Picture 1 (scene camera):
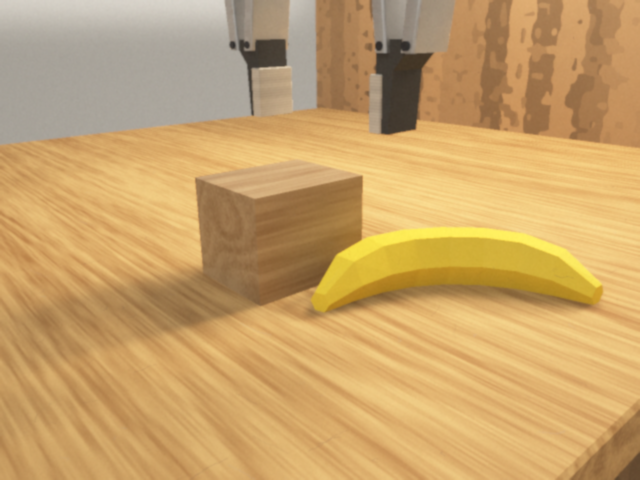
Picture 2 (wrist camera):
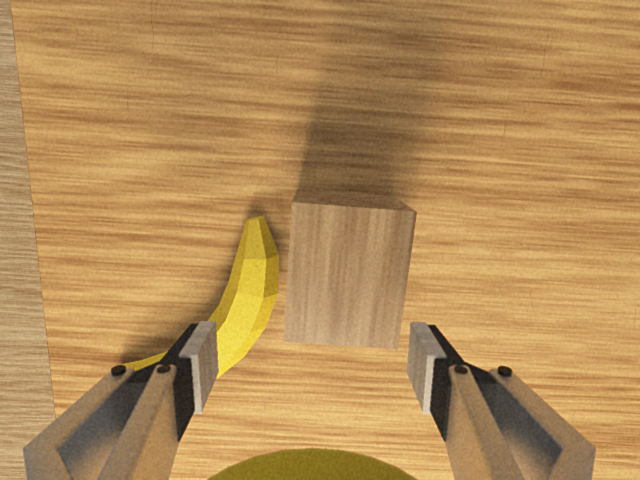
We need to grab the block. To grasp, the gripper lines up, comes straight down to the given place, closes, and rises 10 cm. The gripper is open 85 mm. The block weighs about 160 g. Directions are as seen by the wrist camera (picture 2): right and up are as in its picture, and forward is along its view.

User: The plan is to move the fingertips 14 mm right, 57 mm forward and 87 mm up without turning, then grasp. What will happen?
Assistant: It slips out as the fingers close.
